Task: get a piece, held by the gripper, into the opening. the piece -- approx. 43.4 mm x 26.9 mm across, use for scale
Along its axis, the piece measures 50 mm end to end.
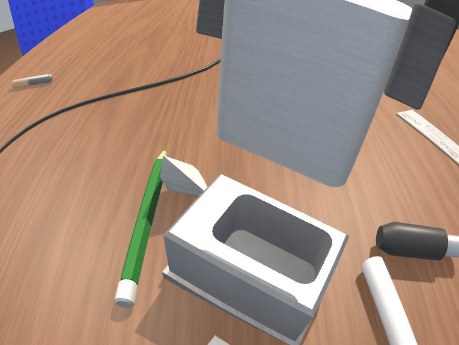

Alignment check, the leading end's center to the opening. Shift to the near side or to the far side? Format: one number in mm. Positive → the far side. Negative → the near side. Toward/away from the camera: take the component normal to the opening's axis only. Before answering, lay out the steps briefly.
Leading end at (290, 139), opening at (273, 235)
Gap along the axis ≈ 41.2 mm
Pushed straight in, it lands at (270, 219)
Its miss has a component of 14.5 px to the far side
Scale that way ≈ 1.95 px/mm
Offset = 14.5 / 1.95 = 7.4 mm
Answer: -7.4

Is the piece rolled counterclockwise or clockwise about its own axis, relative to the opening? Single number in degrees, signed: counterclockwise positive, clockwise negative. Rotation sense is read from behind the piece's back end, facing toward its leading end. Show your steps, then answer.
Across its leading end, its midline runs from (231, 116) to (353, 166)
Matched to the opening, that would run from (232, 115) to (352, 167)
So it's rolled about 1° counterclockwise
Answer: 1

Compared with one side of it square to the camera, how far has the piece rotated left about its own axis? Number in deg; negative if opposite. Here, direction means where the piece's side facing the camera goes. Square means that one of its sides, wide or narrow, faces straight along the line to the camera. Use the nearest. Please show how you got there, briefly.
Across its leading end, its midline runs from (231, 116) to (353, 166)
Square to the camera, that would run from (225, 124) to (354, 156)
So it's rolled about 14° left
Answer: 14
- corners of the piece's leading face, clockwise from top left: (209, 135), (249, 99), (362, 144), (341, 192)
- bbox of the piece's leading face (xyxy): [209, 99, 362, 192]
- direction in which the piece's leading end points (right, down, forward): [-0.09, 0.62, 0.78]
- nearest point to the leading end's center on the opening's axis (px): (296, 155)
